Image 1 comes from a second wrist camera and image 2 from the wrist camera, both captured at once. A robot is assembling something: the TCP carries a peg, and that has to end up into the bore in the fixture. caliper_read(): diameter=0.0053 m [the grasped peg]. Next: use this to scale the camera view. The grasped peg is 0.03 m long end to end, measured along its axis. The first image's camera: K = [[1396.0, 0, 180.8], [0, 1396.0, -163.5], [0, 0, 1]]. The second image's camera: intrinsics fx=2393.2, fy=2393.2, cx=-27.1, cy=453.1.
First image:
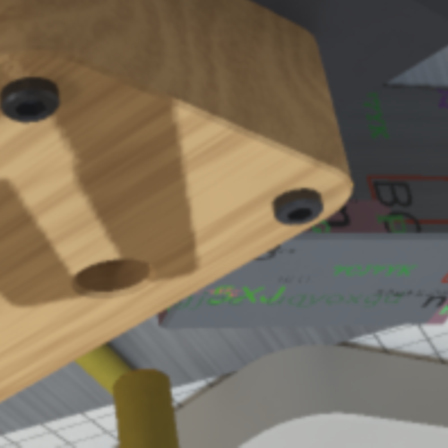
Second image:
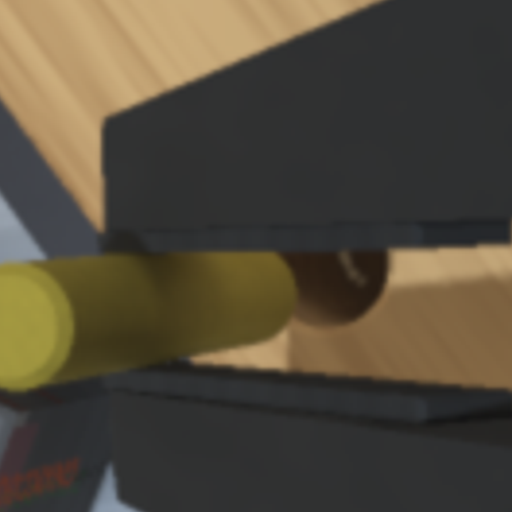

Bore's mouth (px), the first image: x=113, y=279
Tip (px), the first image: x=140, y=378
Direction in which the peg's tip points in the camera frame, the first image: [-0.15, -0.73, 0.67]
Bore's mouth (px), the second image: x=323, y=263
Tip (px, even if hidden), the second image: x=250, y=294
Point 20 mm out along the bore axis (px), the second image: x=197, y=277
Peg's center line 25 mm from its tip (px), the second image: x=57, y=320
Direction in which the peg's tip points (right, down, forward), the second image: [0.44, -0.10, 0.89]
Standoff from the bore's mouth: 10 mm
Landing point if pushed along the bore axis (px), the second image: x=307, y=286
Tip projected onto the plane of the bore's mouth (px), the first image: x=128, y=280
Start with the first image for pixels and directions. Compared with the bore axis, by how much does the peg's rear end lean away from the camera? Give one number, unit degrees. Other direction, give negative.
0
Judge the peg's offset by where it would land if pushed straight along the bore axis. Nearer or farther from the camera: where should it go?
nearer
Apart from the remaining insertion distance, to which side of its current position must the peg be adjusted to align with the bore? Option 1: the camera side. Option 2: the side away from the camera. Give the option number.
1
